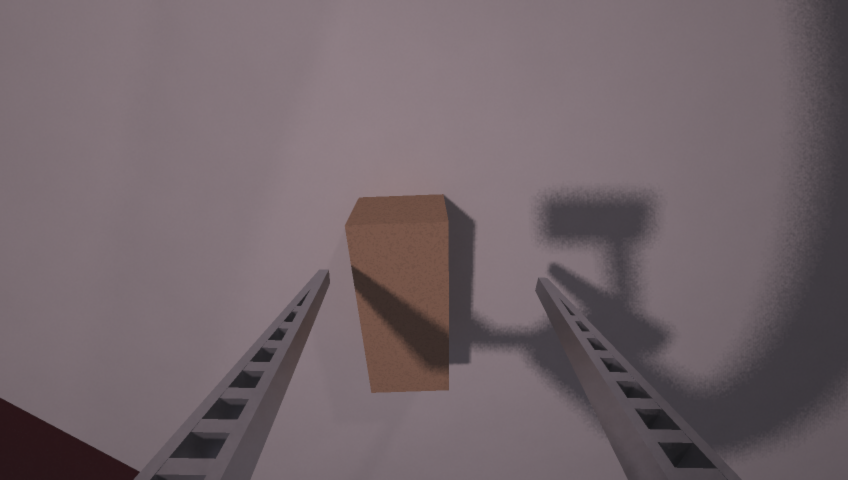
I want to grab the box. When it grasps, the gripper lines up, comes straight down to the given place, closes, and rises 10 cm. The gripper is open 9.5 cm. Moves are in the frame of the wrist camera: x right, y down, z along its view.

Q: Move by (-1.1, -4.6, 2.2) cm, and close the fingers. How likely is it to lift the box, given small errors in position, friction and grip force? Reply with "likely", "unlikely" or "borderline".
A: unlikely

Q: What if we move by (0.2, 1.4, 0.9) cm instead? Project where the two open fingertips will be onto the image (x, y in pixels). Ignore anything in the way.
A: (339, 303) and (534, 310)

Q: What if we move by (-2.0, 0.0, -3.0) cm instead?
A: (251, 285) and (511, 294)

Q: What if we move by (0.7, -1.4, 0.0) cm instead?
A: (344, 246) and (551, 254)

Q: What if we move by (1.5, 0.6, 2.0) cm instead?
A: (370, 284) and (551, 291)

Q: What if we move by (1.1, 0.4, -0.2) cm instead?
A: (352, 286) and (561, 293)

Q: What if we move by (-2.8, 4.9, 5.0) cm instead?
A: (306, 347) and (462, 352)

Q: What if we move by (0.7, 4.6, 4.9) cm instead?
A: (364, 342) and (519, 347)
